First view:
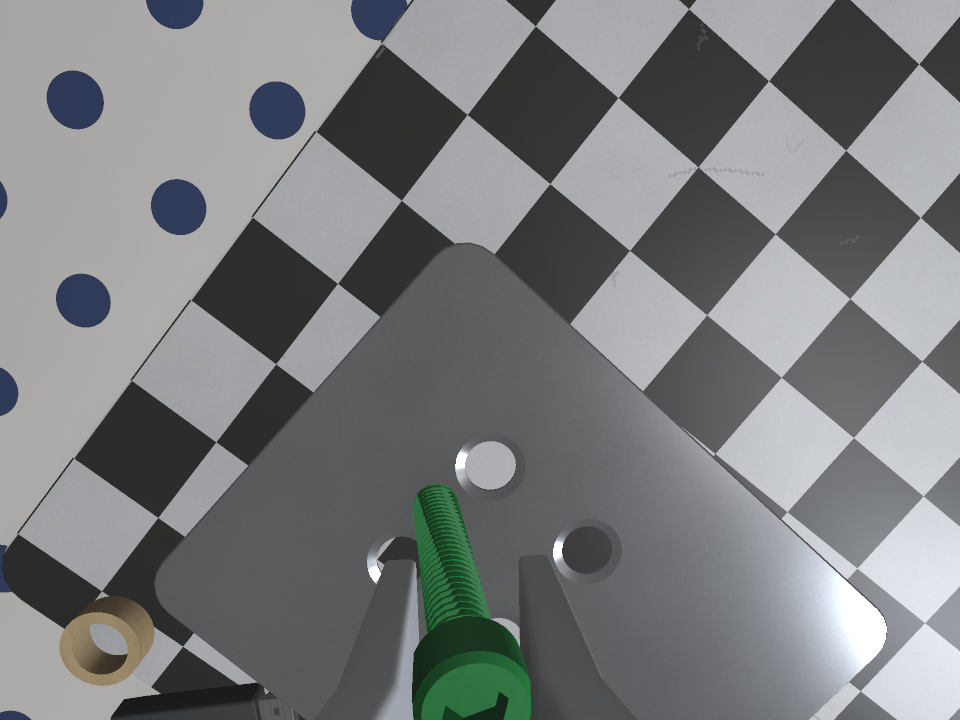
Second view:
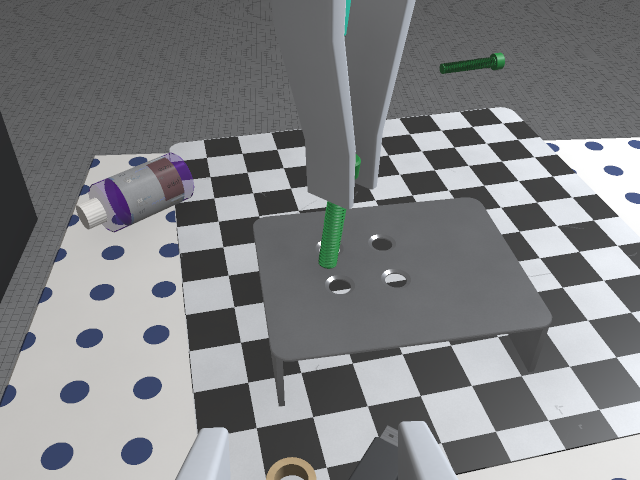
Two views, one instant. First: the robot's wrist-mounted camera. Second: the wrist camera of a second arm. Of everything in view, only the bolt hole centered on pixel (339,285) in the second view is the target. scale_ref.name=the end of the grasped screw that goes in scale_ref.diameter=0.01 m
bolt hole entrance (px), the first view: (401, 562)
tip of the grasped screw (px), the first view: (435, 504)
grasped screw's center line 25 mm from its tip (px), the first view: (446, 562)
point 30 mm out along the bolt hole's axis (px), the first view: (387, 638)
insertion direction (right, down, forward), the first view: [-0.02, -0.15, 0.99]
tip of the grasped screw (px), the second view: (327, 263)
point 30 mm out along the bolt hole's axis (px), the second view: (341, 238)
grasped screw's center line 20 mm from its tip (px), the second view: (332, 231)
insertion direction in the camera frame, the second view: [-0.01, 0.77, 0.63]
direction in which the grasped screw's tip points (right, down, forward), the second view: [-0.12, 0.80, 0.59]
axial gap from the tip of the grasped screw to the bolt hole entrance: 2 mm
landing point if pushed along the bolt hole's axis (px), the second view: (327, 265)
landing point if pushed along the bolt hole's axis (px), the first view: (435, 501)
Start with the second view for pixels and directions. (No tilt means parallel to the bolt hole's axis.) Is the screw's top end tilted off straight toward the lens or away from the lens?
Away from the lens, 3 degrees.
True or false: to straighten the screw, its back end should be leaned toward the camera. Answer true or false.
true
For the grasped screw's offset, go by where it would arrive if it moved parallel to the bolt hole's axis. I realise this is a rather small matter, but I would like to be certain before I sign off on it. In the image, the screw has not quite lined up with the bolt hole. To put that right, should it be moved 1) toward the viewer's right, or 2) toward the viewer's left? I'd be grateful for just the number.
1
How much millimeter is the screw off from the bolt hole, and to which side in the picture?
7 mm to the left
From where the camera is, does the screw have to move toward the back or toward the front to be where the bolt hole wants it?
front
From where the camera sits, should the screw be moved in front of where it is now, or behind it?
in front
